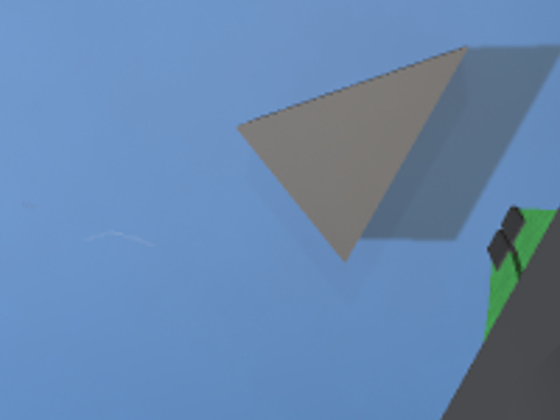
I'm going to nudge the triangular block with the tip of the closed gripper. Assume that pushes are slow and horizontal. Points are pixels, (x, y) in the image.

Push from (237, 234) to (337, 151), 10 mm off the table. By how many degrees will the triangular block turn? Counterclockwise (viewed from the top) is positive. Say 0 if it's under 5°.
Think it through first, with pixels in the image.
In the image, it goes mostly right.
The center of mass is at (353, 139).
The push's line passes through the center of mass.
Pushing right, through the center of mass, slides it with almost no turn.
Answer: 0
